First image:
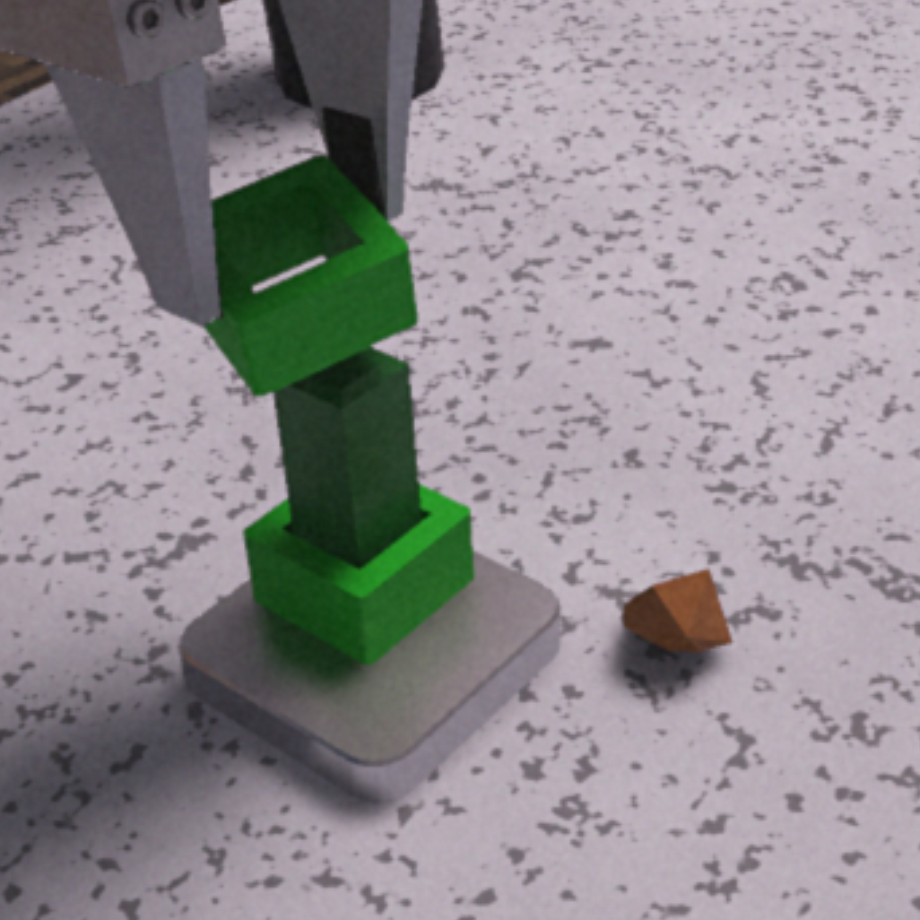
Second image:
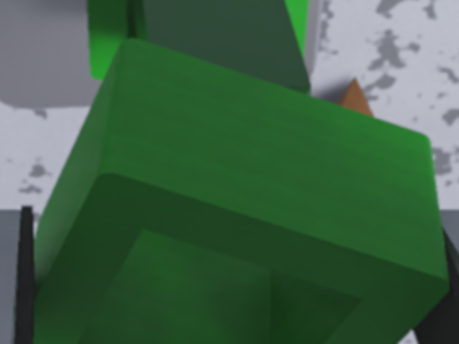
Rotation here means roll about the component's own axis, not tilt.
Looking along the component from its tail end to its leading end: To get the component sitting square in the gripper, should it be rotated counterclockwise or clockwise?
counterclockwise
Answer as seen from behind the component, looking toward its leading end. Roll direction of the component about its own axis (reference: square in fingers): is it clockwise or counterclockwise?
clockwise
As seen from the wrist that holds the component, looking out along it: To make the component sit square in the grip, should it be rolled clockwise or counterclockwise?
counterclockwise
